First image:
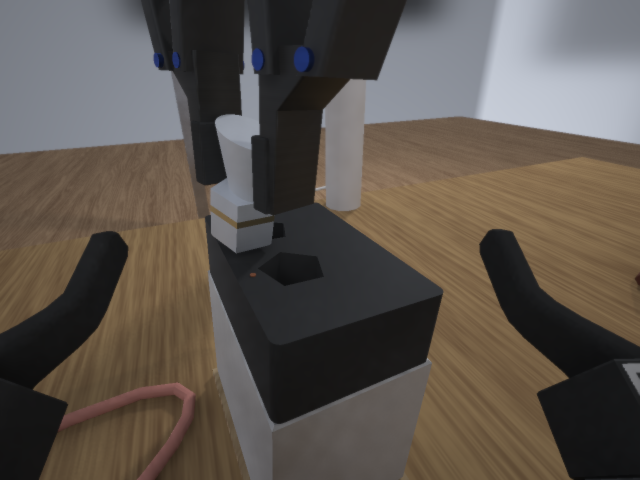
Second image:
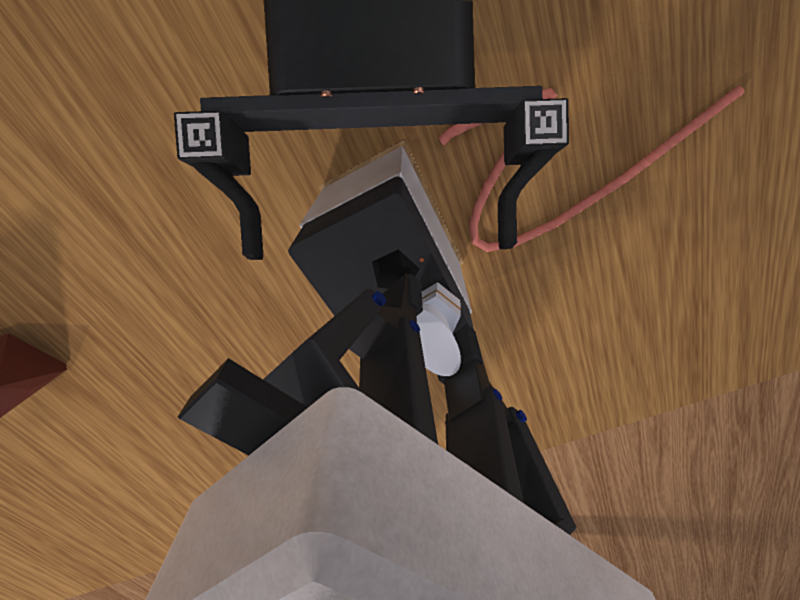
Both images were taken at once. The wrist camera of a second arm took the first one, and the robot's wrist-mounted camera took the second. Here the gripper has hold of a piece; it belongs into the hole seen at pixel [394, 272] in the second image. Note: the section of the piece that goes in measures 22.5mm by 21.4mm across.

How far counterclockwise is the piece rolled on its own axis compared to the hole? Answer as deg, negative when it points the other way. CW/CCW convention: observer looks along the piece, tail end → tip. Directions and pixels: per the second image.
7
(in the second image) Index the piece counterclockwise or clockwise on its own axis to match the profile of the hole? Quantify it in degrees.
Clockwise, 7°
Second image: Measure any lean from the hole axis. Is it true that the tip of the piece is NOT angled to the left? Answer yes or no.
yes
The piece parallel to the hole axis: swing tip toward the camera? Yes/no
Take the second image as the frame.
Yes
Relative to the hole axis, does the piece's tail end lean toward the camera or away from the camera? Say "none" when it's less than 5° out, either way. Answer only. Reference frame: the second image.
Toward
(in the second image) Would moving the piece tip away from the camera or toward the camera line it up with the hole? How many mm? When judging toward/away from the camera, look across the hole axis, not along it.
Toward, 16.6 mm
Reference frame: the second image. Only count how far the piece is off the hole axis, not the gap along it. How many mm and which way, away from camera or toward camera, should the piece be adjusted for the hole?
16.6 mm toward the camera.
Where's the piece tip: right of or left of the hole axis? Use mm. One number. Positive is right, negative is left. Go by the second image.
19.3
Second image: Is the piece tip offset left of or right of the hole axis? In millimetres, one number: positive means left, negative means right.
-19.3
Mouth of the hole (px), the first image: (292,267)
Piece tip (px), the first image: (243,235)
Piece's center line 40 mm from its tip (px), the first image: (248,133)
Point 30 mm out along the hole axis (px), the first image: (294,183)
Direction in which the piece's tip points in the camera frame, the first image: [-0.17, 0.81, 0.57]
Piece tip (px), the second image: (436,304)
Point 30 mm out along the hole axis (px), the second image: (392,306)
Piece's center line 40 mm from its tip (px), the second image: (431,342)
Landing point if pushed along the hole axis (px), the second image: (435,300)
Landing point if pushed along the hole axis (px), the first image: (243,244)
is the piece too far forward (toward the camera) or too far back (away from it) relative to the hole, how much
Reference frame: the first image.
too far back, 18.4 mm
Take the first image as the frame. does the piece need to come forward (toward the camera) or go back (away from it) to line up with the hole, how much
forward, 18.4 mm
